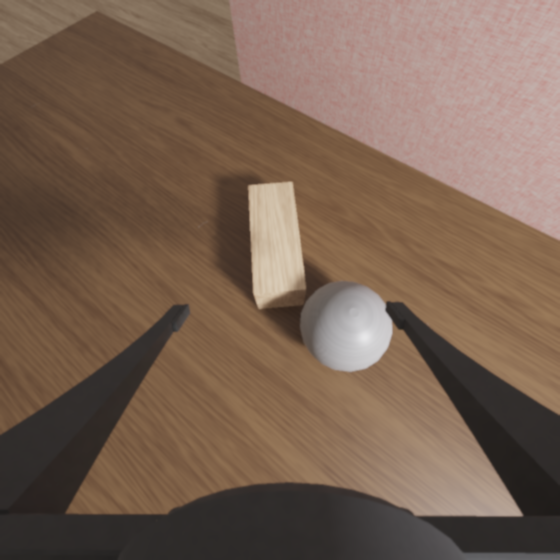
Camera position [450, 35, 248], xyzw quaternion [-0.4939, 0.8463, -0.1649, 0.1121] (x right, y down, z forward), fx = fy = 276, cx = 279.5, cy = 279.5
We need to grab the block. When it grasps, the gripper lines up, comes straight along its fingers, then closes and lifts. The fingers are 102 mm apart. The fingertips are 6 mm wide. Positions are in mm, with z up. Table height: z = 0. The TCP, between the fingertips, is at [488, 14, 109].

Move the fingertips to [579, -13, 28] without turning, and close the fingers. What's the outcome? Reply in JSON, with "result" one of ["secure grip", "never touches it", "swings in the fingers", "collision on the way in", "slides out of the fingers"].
{"result": "secure grip"}

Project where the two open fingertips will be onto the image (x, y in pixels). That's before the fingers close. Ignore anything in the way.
[208, 238] and [318, 236]

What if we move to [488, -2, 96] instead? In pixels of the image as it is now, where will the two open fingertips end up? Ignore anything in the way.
[223, 302] and [400, 299]

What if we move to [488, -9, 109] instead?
[229, 288] and [420, 285]

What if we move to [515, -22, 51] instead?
[244, 278] and [376, 276]

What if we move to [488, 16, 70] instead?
[206, 327] and [362, 325]
